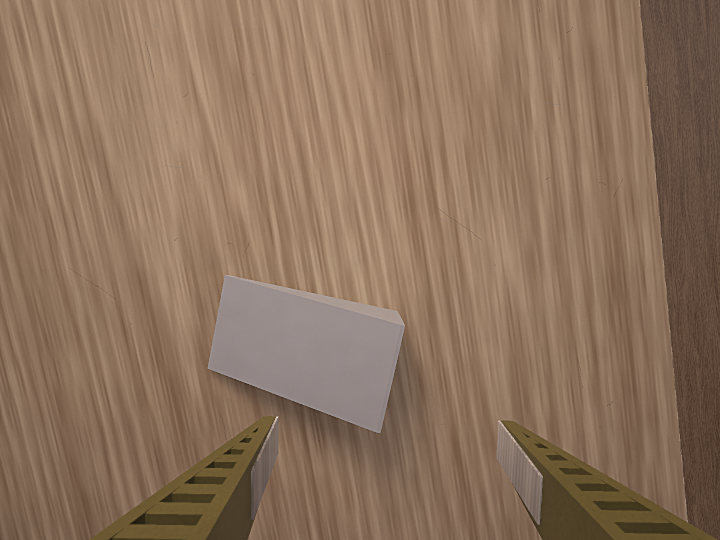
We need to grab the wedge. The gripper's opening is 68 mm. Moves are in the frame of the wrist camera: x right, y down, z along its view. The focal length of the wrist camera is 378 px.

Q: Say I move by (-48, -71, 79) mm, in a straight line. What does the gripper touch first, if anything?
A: Nothing

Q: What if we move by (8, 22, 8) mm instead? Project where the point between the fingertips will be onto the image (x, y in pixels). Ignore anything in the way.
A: (411, 491)

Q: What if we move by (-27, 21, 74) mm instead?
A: (322, 413)

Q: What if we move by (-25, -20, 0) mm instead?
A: (306, 371)

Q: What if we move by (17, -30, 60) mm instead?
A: (415, 317)
